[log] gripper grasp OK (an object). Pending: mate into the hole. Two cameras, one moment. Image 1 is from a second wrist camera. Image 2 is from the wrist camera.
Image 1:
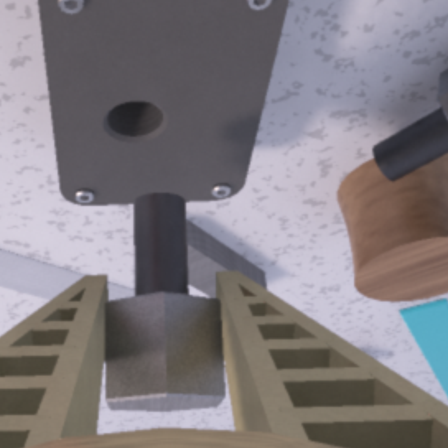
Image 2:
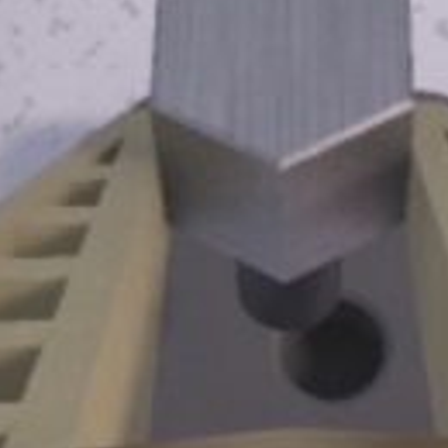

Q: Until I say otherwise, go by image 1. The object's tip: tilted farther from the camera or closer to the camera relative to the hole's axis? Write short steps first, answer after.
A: If it were straight, the object would be seen about 57° from end-on
It's seen about 69° from end-on
Its tail end leans 69 - 57 = 12° farther from the camera, so its tip points closer to the camera
Final answer: closer
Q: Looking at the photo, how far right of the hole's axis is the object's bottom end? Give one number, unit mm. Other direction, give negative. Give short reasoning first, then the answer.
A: Tip at [159, 202], hole at [135, 122]
Gap along the axis ≈ 19.1 mm
Pushed straight in, it lands at [152, 123]
Its miss has a component of 16.8 px right
Scale that way ≈ 4.92 px/mm
Offset = 16.8 / 4.92 = 3.4 mm
Final answer: 3.4
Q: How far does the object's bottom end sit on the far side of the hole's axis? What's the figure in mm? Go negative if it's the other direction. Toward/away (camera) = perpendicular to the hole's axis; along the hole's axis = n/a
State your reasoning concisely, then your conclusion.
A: Image 1: tip at [159, 202], hole at [135, 122]
Image 2: tip at [288, 285], hole at [331, 346]
Let g be the gap along the axis, d the offset away from image 1's camera, and s the offset to the right in image 1
s ≈ 3.4 mm
In image 1 it looks 15.4 mm out along the axis: 0.78 g + 0.62 d - 0.01 s = 15.4
In image 2 it looks 6.4 mm out along the axis: 0.28 g + 0.96 d + 0.07 s = 6.4
Solving: g = 19.1 mm, d = 0.8 mm
Final answer: 0.8
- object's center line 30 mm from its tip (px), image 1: [163, 357]
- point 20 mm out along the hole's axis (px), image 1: [141, 205]
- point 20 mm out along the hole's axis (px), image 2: [323, 289]
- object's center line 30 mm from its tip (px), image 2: [284, 105]
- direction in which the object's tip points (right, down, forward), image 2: [0.01, 0.60, 0.80]
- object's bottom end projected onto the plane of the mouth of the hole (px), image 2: [299, 340]
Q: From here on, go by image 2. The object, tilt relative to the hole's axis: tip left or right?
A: left
